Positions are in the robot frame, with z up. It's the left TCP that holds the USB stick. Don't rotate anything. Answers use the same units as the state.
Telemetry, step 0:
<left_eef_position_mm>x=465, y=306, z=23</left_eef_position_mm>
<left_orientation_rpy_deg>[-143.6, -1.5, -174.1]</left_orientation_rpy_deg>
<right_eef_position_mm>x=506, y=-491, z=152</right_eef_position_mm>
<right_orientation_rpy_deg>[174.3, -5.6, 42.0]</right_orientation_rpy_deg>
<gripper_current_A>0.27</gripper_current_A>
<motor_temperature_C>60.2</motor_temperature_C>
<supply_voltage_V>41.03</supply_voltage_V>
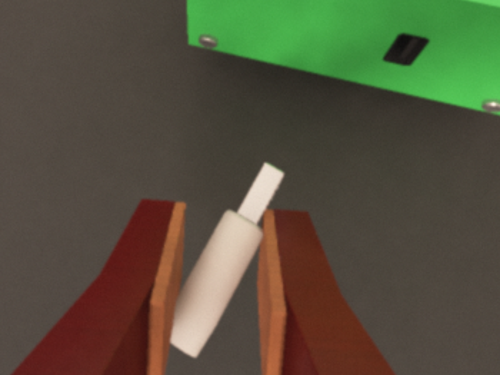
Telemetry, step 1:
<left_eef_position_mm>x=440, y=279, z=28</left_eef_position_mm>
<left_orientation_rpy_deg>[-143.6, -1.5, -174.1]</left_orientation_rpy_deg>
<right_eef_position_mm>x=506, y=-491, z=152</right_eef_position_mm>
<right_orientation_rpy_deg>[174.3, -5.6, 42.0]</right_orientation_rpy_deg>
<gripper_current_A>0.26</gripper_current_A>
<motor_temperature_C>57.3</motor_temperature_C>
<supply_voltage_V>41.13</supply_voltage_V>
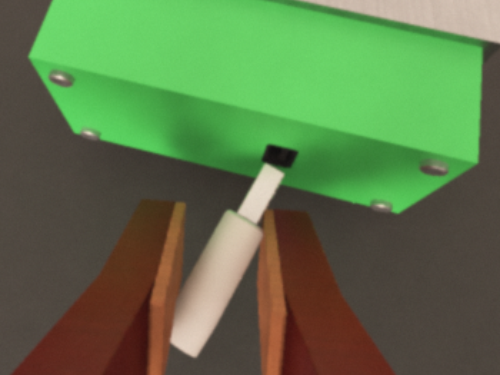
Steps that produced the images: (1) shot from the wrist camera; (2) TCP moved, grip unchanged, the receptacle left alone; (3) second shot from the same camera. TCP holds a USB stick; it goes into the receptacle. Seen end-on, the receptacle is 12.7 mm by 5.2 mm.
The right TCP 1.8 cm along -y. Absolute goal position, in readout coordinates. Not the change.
x=506, y=-509, z=152
